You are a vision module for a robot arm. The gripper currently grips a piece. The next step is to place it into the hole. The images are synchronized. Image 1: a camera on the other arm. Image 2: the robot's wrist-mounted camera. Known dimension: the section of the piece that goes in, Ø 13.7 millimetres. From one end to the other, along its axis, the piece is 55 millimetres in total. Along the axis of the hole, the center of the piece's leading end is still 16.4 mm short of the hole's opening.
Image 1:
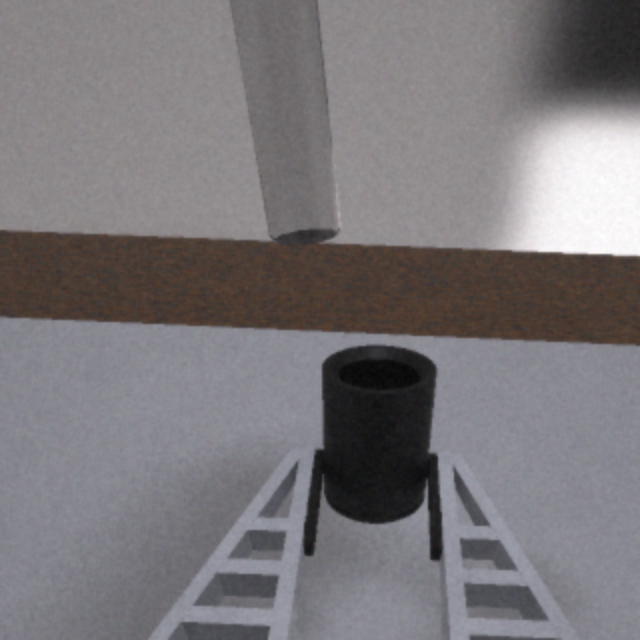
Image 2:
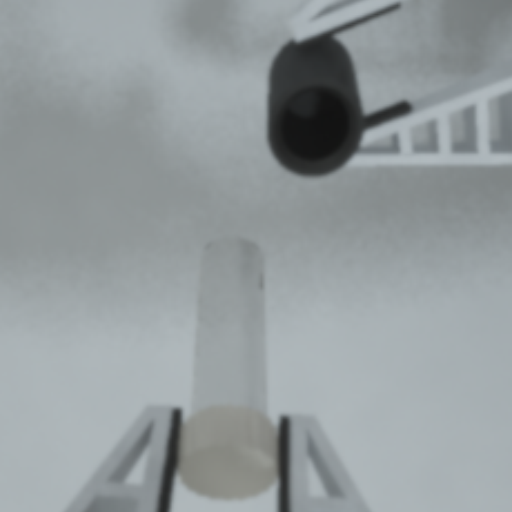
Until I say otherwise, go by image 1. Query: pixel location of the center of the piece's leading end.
x=305, y=236

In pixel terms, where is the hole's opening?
x=379, y=367

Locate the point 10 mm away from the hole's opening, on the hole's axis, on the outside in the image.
x=381, y=311

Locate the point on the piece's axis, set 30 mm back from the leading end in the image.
x=279, y=42

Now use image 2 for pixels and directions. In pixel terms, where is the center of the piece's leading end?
x=232, y=260

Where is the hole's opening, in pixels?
x=315, y=130

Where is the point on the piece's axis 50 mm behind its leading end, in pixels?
x=228, y=448

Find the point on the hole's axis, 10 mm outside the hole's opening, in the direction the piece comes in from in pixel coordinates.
x=317, y=151

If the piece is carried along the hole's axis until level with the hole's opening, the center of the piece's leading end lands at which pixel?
x=235, y=221

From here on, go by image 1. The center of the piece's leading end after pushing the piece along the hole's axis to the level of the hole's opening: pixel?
x=308, y=320

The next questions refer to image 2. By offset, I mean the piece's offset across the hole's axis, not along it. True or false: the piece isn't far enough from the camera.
False

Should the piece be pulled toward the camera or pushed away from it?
pulled

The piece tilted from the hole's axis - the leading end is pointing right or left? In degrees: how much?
left, 2°

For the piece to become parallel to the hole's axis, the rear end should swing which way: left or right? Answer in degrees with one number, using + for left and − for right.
2

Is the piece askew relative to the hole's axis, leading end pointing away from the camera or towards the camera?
towards

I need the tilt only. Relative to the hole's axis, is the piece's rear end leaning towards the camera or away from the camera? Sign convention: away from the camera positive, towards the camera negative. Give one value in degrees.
6

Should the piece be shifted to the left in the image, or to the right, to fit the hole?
It should be shifted to the right.

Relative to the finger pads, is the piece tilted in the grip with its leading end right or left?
left

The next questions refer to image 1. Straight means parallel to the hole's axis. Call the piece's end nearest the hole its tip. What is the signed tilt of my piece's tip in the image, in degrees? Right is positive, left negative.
6°

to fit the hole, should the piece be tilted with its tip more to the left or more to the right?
left
